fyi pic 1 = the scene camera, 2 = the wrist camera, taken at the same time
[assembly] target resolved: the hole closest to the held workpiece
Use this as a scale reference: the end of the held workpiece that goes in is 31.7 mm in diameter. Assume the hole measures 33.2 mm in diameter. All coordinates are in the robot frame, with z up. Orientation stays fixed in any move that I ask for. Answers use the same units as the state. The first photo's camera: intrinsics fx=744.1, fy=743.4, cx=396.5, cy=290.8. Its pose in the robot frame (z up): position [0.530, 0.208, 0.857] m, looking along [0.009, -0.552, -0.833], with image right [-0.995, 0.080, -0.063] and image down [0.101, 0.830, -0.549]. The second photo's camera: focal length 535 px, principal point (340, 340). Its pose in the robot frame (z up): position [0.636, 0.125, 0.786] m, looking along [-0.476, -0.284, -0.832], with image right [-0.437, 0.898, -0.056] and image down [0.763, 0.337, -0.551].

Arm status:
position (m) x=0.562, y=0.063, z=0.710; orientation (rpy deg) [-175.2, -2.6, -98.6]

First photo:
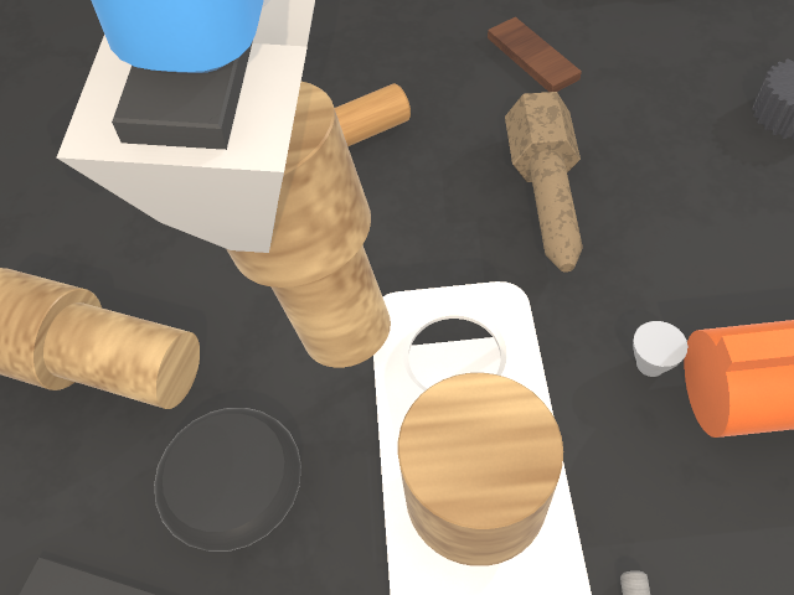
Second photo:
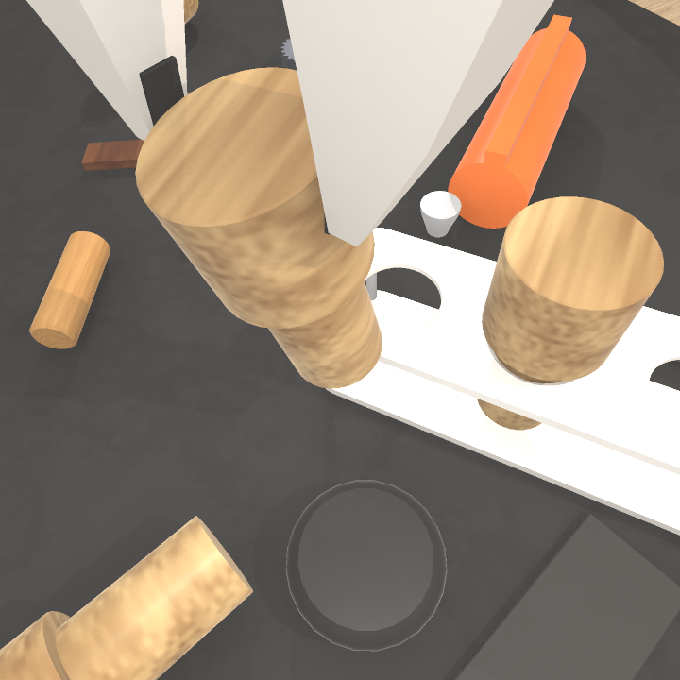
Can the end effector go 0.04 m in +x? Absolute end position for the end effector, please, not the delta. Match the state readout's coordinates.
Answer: x=0.602, y=0.063, z=0.710
